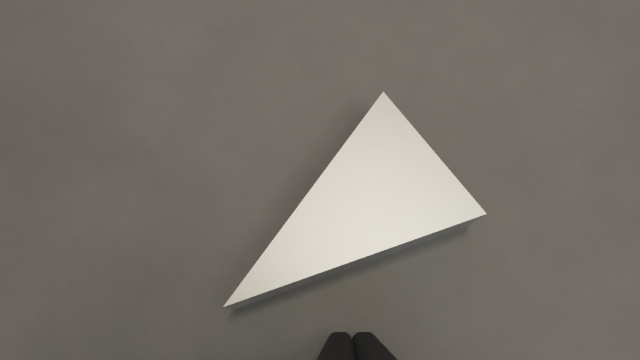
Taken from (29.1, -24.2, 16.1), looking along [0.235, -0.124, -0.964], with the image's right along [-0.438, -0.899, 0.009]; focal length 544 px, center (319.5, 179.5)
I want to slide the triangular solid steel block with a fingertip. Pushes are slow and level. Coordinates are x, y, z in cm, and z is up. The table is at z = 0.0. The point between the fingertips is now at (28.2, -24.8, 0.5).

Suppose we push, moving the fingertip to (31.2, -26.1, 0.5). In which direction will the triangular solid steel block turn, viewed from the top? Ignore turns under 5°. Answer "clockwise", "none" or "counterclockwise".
clockwise
